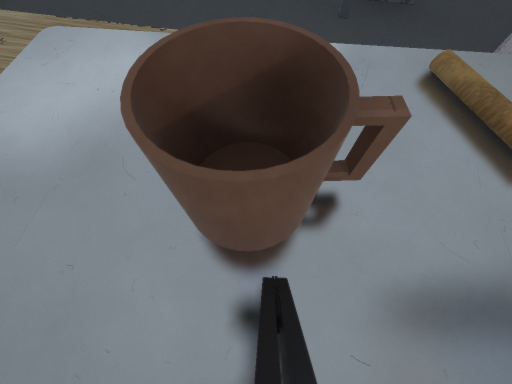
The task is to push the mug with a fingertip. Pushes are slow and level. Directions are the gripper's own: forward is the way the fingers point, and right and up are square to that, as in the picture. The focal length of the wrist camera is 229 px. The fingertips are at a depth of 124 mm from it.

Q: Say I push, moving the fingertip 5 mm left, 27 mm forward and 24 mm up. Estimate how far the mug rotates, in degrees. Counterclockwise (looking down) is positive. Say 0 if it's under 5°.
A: 0

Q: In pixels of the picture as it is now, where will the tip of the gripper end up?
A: (265, 220)

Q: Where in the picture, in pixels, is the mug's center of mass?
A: (256, 159)

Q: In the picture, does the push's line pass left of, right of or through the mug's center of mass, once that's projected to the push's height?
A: Through it

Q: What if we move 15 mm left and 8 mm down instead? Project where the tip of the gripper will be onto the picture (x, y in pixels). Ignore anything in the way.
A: (247, 294)
